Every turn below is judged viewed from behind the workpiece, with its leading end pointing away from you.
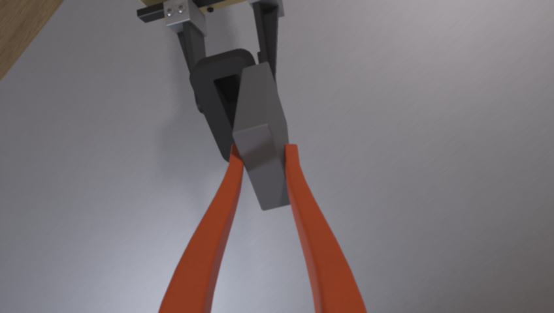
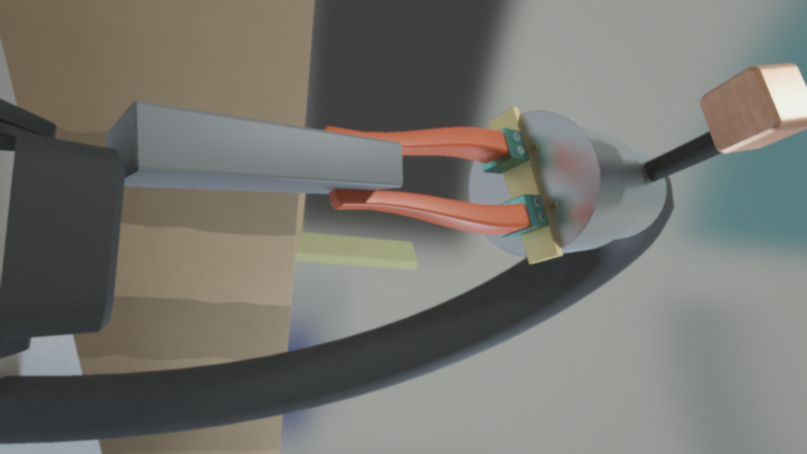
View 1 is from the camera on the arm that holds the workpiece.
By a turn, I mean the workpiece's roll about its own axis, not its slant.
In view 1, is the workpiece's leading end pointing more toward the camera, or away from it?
away
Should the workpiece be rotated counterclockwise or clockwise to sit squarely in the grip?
clockwise
